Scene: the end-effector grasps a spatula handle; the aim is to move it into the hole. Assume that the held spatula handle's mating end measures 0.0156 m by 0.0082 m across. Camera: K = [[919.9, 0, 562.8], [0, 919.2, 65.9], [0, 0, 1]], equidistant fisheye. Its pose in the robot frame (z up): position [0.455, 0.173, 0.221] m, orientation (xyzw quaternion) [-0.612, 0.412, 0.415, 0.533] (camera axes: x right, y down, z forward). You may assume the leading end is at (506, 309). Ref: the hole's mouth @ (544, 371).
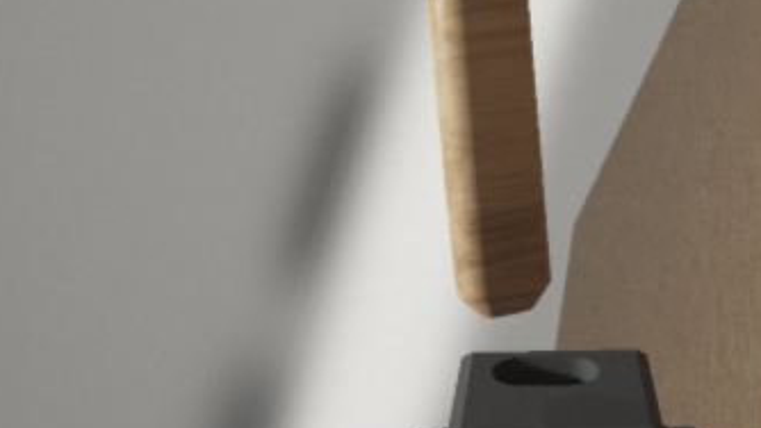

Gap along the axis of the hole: 11 mm
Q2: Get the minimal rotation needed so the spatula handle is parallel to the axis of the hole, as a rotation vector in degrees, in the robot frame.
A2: [1, 3, -3]
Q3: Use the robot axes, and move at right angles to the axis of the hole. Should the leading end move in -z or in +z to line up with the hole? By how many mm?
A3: -z, 6 mm
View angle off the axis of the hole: 62°
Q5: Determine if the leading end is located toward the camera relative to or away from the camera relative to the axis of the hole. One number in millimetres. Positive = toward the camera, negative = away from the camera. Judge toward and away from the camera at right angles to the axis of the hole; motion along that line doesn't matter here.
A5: 0
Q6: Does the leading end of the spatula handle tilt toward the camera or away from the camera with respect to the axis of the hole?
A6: Toward
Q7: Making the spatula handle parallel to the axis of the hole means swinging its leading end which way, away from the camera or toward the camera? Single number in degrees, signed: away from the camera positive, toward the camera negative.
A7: 3
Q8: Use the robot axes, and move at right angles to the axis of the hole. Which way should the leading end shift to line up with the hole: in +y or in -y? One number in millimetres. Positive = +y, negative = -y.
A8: 0
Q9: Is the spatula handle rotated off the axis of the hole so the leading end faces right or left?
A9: Right
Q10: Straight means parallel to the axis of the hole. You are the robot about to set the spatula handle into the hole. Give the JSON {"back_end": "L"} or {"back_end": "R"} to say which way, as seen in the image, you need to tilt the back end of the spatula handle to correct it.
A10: {"back_end": "R"}
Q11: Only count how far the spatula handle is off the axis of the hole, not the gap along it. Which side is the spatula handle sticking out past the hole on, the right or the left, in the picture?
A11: left
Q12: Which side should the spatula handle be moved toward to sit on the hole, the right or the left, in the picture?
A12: right
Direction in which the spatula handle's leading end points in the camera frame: [0.07, 0.99, 0.11]
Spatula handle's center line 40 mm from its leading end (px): (483, 58)
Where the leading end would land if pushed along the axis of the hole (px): (508, 370)
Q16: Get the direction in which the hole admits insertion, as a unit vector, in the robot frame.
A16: [-0.94, 0.06, -0.33]
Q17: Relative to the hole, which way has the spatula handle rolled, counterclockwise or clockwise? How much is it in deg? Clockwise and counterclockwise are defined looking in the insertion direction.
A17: Counterclockwise, 24°
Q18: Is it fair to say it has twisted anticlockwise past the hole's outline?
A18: Yes
